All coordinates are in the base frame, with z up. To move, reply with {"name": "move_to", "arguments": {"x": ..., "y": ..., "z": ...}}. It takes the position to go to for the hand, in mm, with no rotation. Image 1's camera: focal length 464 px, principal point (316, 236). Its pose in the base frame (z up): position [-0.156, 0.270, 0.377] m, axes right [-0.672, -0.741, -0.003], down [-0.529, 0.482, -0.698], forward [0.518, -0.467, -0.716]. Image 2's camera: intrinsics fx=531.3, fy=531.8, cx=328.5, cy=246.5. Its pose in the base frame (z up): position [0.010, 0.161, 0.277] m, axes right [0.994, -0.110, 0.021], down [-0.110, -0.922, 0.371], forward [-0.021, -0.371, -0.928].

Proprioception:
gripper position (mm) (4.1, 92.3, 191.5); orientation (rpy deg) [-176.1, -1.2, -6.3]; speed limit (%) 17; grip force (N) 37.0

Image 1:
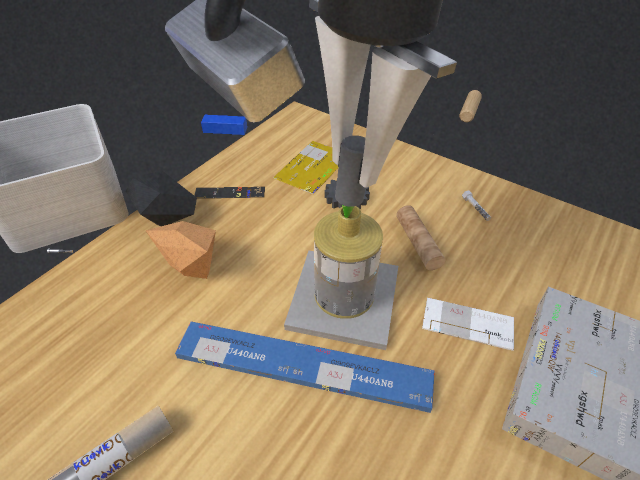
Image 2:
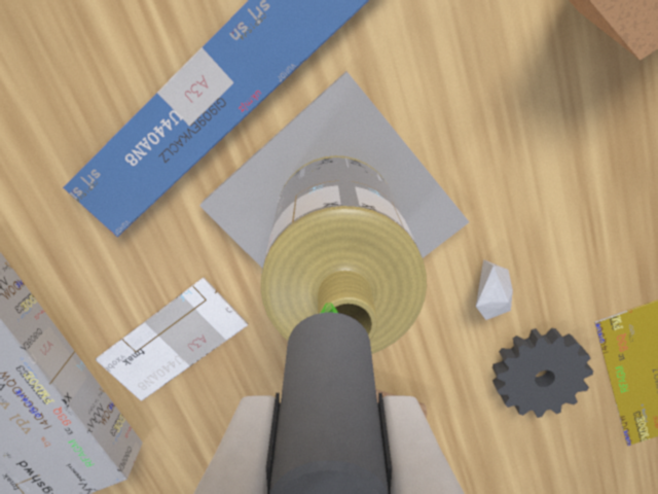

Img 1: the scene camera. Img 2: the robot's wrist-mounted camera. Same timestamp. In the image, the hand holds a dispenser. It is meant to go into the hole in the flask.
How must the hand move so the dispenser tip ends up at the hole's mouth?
{"name": "move_to", "arguments": {"x": 8.5, "y": 84.2, "z": 188.3}}
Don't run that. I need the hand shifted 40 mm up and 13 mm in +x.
{"name": "move_to", "arguments": {"x": 17.1, "y": 92.3, "z": 231.5}}
